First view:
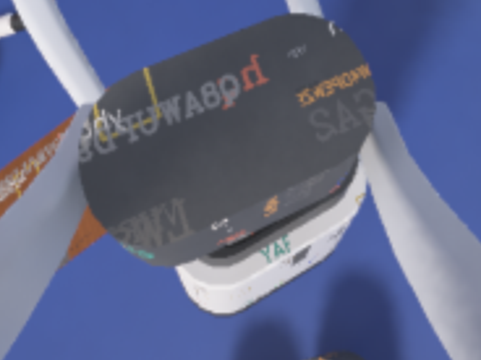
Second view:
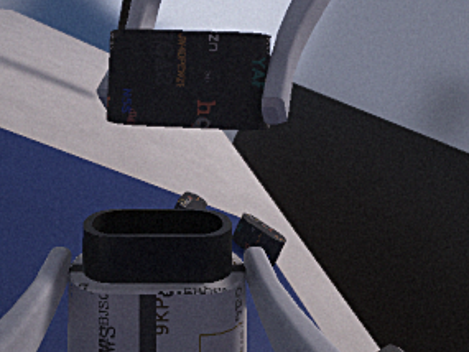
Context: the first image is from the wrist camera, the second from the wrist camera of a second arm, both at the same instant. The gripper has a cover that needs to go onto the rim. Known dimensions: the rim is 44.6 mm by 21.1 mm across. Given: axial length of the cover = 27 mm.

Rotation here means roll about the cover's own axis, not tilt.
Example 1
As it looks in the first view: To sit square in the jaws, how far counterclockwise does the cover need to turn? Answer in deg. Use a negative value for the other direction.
-22

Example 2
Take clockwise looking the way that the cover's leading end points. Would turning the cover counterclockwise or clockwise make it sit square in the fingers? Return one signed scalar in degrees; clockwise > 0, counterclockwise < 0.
22

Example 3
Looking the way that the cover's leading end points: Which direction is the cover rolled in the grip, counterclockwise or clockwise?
counterclockwise

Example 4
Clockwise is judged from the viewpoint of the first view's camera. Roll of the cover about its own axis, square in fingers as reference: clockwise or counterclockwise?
counterclockwise
